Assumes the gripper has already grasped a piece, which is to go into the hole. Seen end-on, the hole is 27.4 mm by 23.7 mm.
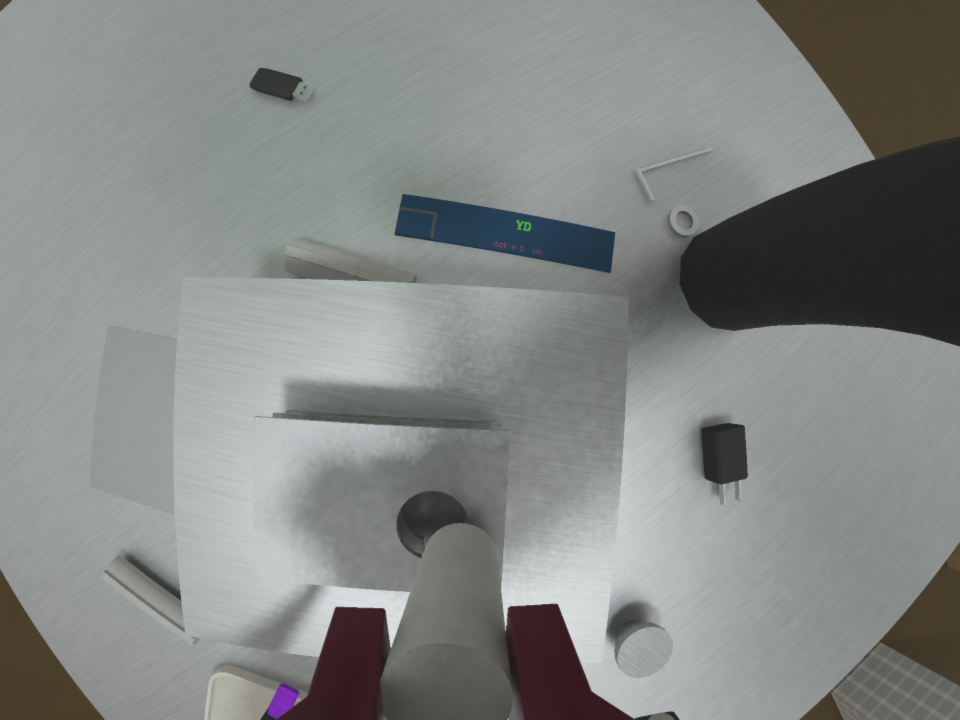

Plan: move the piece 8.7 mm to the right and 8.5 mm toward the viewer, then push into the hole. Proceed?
No. That move goes the wrong way. Tilt the piece's tail end 4 degrees to the right, pivoting on its tip. Turn it 3 degrees clockwise, as seen from its tail end. Shift the piece 8.7 mm to the left and 8.5 mm toward the viewer. Then guide it straight in.

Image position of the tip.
(460, 558)

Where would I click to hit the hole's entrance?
(432, 526)

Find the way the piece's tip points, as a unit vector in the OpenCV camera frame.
[0.00, 0.05, 1.00]

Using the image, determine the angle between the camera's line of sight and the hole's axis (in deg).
16 degrees

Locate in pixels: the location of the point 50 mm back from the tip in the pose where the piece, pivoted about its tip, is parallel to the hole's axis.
(468, 627)

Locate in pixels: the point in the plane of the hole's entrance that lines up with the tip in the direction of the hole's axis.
(459, 550)

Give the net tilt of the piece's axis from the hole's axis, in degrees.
4 degrees
